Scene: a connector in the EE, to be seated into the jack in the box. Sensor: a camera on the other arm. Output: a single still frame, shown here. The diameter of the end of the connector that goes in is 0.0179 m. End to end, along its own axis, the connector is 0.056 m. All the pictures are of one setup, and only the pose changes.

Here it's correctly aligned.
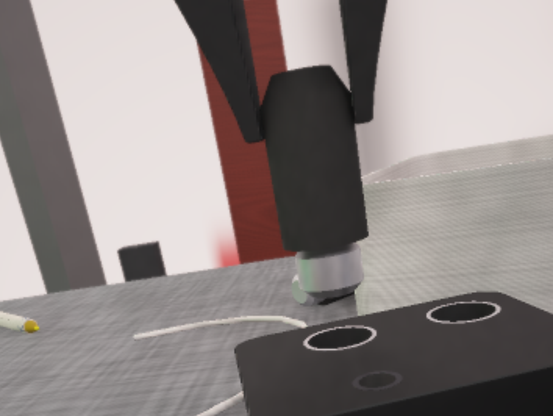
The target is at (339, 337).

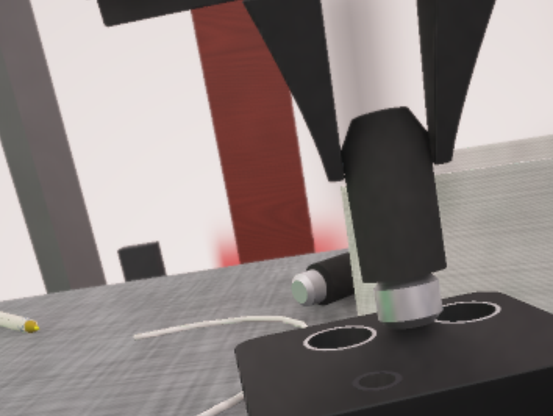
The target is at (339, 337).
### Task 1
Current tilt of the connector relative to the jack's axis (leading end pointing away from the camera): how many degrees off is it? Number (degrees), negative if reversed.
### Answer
-7

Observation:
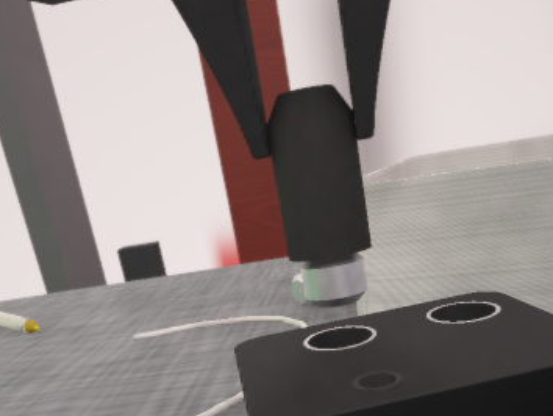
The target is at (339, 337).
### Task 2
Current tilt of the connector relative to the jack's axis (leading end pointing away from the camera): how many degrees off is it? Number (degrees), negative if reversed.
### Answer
-3

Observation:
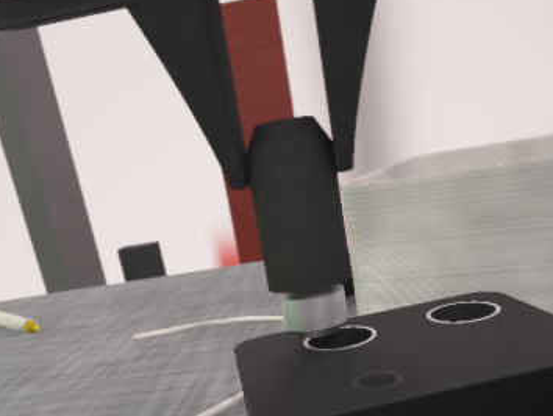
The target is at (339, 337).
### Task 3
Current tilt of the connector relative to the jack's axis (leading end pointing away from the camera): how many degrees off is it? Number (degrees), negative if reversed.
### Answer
-2

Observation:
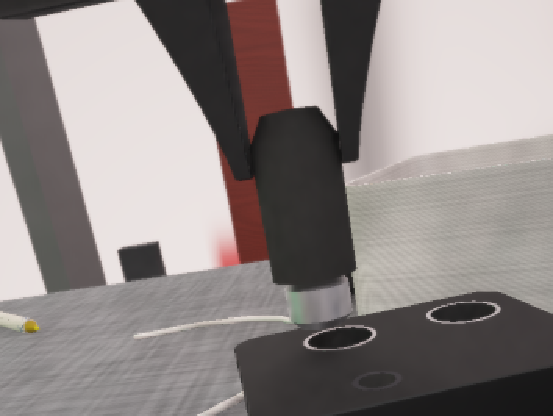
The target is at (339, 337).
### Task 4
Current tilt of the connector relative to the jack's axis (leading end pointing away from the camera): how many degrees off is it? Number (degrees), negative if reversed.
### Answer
-2

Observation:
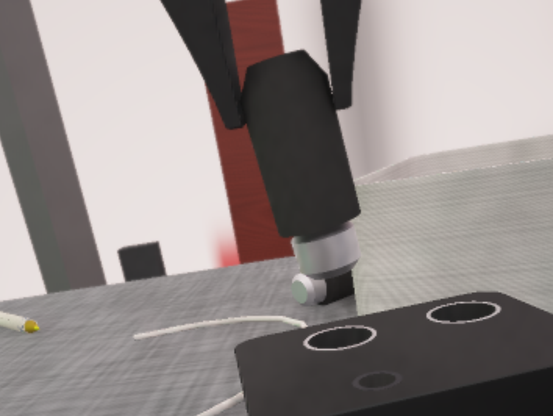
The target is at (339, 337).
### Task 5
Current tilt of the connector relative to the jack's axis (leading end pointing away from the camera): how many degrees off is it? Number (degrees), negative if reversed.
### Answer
3

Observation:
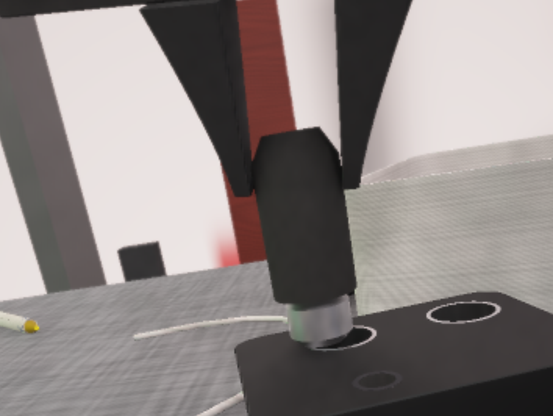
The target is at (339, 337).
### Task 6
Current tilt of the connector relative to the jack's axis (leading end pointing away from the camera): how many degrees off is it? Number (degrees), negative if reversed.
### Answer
0
